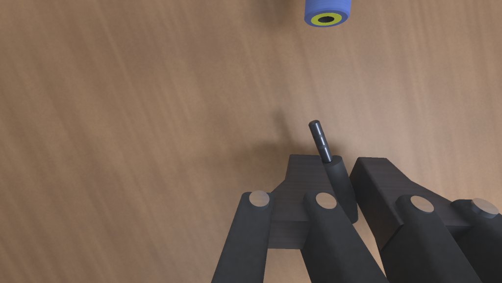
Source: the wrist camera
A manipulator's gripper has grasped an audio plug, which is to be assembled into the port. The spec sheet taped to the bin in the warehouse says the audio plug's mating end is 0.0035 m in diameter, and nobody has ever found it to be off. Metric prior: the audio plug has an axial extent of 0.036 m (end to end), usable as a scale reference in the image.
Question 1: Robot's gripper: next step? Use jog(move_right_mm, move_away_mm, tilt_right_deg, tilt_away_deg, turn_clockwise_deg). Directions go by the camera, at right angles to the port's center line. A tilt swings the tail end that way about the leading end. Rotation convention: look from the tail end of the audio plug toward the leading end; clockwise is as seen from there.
jog(1.0, -4.7, -24, -11, 0)

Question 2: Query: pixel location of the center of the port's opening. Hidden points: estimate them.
[326, 19]

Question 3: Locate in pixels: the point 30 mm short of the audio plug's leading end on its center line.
[343, 203]

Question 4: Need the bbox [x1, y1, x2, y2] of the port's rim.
[317, 16, 334, 22]

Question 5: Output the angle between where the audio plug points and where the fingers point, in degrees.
69 degrees

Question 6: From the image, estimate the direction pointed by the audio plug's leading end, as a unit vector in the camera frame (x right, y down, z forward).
[-0.40, -0.90, -0.19]

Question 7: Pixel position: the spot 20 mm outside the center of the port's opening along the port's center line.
[318, 96]

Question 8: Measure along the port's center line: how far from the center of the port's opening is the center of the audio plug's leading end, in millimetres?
27 mm

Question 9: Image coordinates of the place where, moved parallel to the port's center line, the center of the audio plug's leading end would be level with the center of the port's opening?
[321, 26]
